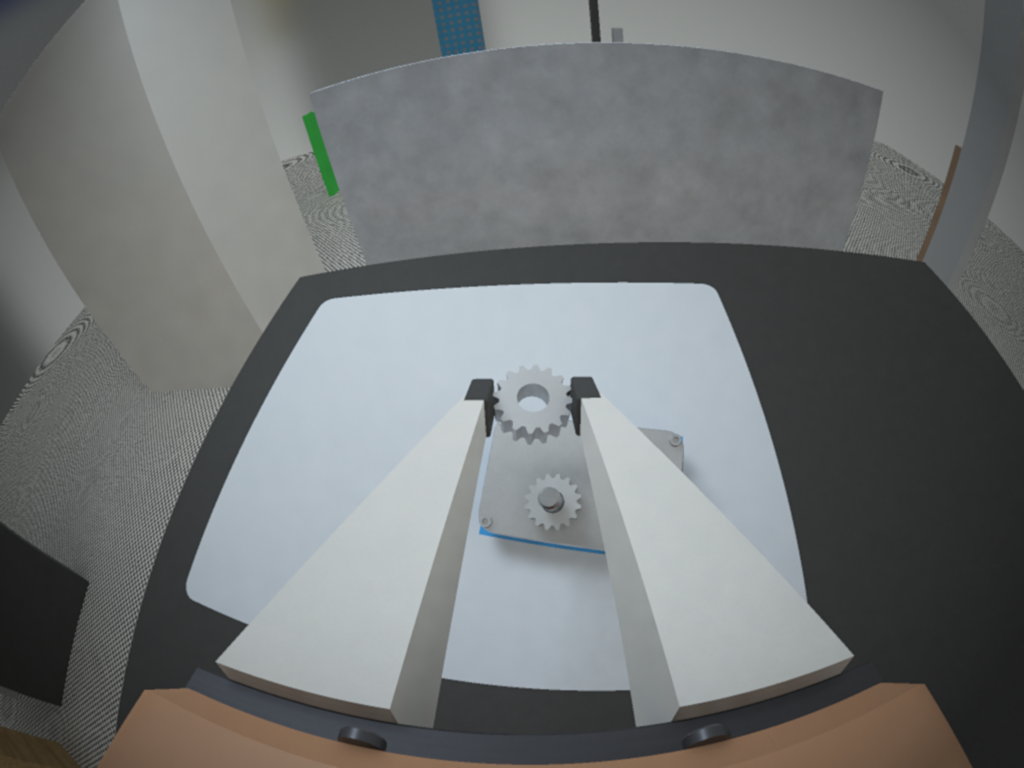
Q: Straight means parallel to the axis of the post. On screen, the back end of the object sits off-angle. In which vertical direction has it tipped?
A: Up

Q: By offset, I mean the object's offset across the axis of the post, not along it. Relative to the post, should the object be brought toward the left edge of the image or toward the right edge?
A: It should be brought toward the right edge.

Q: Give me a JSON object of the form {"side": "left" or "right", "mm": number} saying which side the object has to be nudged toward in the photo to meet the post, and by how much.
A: {"side": "right", "mm": 1.1}

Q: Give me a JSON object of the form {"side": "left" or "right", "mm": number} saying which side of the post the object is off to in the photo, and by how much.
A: {"side": "left", "mm": 1.1}

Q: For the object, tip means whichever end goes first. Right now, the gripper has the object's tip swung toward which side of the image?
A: Left

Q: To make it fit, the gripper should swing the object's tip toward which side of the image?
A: Right

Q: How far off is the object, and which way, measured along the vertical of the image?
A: 28.1 mm toward the top

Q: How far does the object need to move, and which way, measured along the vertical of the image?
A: 28.1 mm toward the bottom

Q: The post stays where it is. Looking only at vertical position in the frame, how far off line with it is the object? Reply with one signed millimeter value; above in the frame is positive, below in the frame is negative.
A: +28.1 mm
